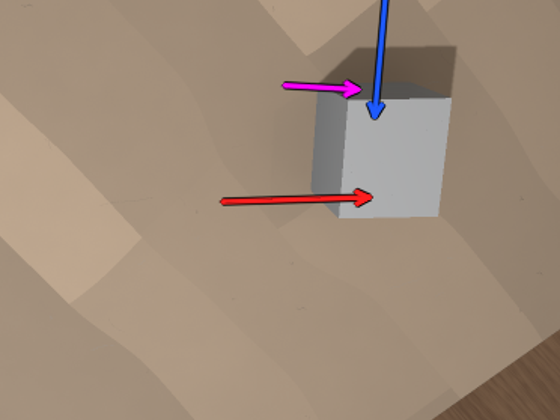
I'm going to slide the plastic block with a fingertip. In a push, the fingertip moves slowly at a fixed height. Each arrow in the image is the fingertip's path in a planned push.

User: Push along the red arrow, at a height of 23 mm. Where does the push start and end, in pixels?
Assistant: From [223, 201] to [368, 197]

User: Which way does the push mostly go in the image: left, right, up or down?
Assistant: right

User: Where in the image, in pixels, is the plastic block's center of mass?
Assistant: [375, 147]

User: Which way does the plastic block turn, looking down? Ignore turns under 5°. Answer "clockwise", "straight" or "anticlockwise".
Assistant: anticlockwise
